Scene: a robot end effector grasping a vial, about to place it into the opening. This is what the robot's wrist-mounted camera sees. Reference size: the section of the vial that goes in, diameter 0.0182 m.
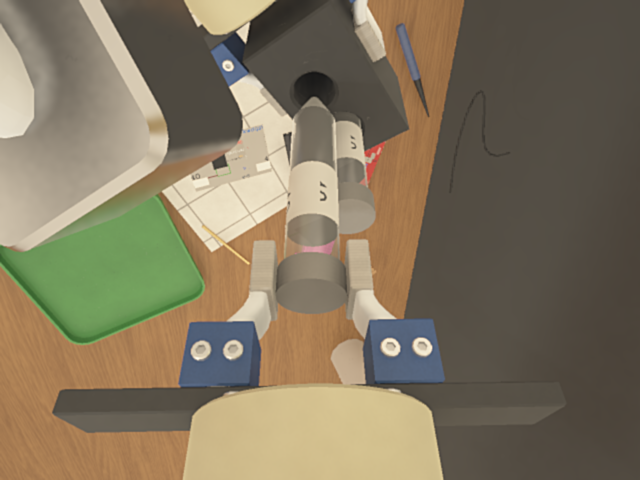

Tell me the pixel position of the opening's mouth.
[314, 93]
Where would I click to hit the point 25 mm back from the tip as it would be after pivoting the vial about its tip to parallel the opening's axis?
[314, 137]
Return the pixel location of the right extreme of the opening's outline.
[335, 93]
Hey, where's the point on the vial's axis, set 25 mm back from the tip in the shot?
[313, 137]
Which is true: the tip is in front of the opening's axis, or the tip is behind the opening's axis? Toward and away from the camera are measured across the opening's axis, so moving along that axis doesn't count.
behind
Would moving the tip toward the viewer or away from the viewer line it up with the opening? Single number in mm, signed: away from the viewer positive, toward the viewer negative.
-3.0
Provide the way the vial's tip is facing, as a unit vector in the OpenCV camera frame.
[0.00, -0.80, 0.60]
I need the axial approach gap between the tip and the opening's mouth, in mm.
1.7 mm
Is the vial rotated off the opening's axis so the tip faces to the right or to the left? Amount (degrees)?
right, 1°
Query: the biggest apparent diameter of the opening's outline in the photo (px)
43 px
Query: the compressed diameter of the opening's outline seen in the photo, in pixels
38 px
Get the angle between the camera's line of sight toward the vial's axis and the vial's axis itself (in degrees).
34°
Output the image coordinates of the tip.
[314, 101]
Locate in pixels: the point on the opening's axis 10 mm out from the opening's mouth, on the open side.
[314, 106]
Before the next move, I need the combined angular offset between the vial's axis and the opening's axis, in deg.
1°
